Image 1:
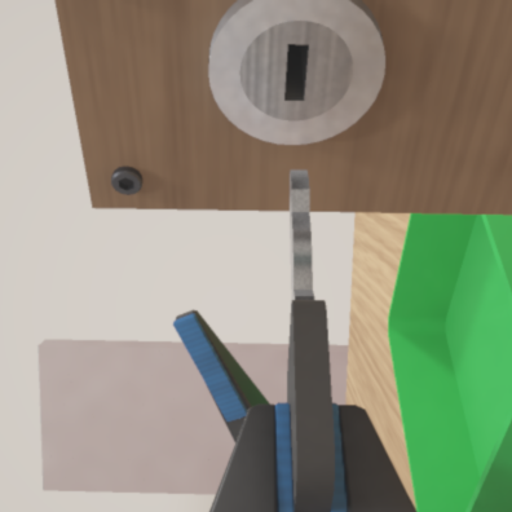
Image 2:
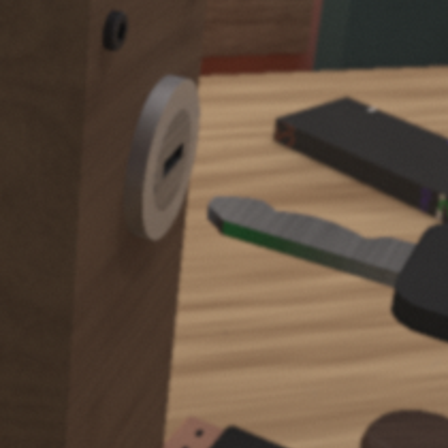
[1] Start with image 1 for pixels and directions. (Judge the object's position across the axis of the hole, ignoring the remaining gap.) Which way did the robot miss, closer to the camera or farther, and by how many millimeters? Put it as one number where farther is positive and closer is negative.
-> +8.6 mm
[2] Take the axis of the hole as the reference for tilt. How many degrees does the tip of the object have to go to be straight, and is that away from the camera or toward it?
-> 6°, away from the camera
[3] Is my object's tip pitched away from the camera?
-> No.
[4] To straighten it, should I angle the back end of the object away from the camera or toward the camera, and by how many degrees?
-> Toward the camera, 6 degrees
